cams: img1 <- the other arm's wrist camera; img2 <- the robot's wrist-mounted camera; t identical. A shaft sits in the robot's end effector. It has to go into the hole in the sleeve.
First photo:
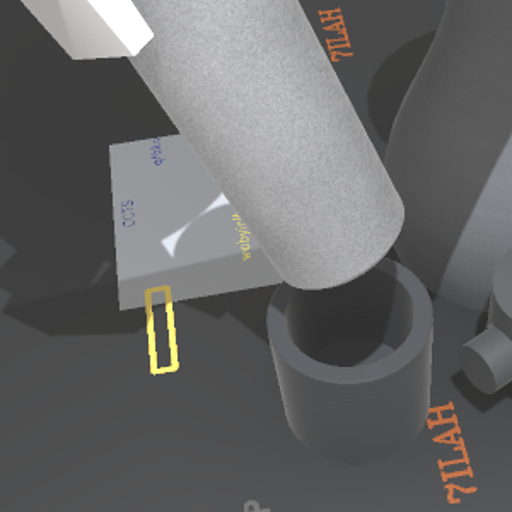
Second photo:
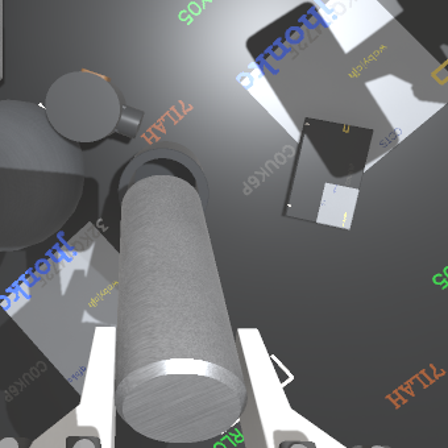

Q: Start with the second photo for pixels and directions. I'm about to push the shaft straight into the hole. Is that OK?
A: No. Tilt the shaft's back end 6 deg left and 24 deg up in the image, pivoting on its leading end. Then push it straight in.
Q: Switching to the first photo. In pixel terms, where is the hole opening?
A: [349, 314]
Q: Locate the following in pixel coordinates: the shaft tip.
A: [343, 243]
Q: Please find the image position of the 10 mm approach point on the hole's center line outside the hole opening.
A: [347, 287]
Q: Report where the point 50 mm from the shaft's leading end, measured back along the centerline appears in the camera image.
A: [222, 43]
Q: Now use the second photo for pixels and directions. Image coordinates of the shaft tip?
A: [160, 205]
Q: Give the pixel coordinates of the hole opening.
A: [162, 193]
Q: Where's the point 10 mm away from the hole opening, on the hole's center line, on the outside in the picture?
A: [161, 197]
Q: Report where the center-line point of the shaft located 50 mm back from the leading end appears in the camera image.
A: [171, 309]
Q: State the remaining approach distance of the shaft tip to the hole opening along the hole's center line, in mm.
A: 25.0 mm
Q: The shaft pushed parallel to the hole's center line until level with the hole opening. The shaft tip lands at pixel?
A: [163, 192]
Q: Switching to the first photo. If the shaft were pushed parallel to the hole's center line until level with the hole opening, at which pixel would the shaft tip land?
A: [349, 314]
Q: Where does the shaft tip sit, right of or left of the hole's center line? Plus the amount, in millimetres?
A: right, 0.1 mm
